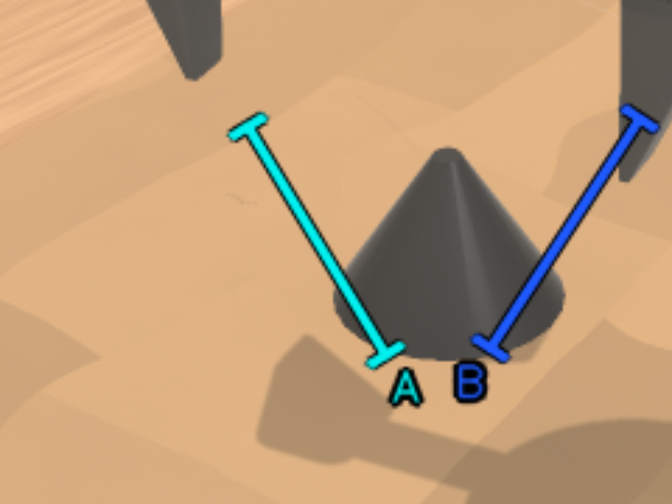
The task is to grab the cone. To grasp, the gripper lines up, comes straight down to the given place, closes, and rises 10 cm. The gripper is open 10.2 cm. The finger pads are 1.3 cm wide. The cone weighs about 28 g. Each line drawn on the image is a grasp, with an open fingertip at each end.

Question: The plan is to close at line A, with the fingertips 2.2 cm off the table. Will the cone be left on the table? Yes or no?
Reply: Yes
